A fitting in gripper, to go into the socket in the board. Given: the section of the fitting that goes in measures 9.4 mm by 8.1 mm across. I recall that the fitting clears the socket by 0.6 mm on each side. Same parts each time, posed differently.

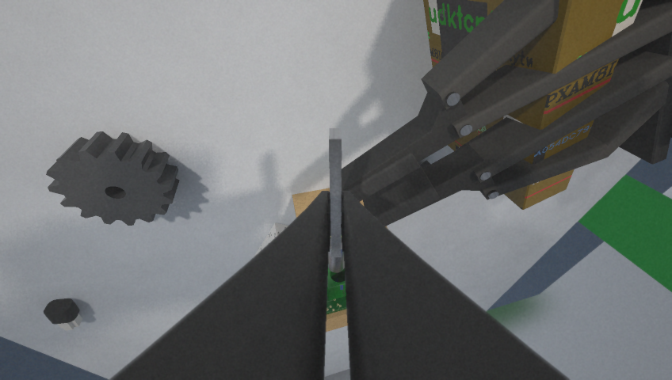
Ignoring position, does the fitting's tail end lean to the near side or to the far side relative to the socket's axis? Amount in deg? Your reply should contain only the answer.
7° to the far side
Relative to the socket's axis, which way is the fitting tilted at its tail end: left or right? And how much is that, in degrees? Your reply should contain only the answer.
0°
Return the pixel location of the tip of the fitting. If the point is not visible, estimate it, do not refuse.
(336, 266)
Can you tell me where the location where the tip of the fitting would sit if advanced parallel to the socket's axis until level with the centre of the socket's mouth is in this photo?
(336, 276)

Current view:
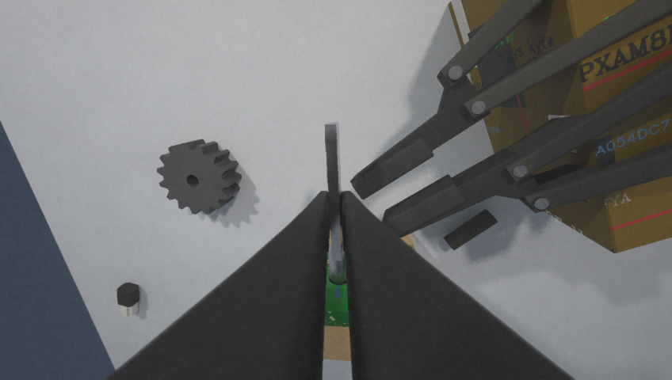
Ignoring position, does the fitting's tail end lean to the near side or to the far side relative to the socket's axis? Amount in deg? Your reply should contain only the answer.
0°
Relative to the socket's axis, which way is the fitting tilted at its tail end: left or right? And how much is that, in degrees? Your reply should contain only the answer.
0°
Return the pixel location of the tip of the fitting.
(338, 277)
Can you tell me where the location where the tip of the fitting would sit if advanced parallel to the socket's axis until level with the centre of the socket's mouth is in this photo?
(338, 277)
